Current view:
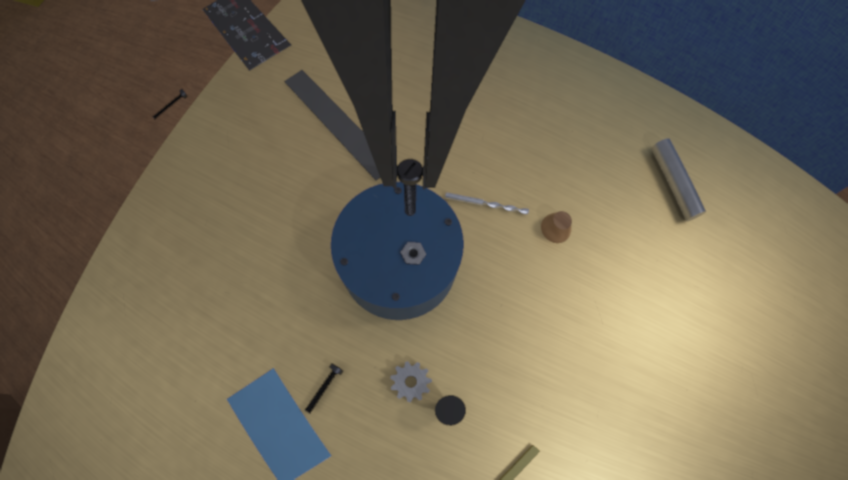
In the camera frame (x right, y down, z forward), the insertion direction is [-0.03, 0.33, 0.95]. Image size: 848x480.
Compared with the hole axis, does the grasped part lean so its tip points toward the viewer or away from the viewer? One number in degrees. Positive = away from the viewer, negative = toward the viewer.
-3
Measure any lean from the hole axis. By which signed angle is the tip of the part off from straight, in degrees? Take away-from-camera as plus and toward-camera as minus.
-3°
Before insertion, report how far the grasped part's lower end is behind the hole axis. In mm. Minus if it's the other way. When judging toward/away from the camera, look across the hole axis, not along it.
-2.8
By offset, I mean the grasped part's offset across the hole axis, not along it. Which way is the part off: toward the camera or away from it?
Toward the camera, 2.8 mm.
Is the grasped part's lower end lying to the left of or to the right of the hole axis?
left
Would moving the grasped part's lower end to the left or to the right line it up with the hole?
right
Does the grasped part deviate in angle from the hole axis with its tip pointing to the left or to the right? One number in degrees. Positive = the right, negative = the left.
0
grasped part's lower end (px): [410, 211]
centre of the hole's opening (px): [413, 252]
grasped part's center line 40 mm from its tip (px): [409, 171]
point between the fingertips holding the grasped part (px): [409, 179]
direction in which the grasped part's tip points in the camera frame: [-0.02, 0.37, 0.93]
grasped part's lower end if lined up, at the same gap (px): [414, 206]
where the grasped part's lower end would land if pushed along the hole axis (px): [410, 256]
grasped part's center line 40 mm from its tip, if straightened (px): [410, 175]
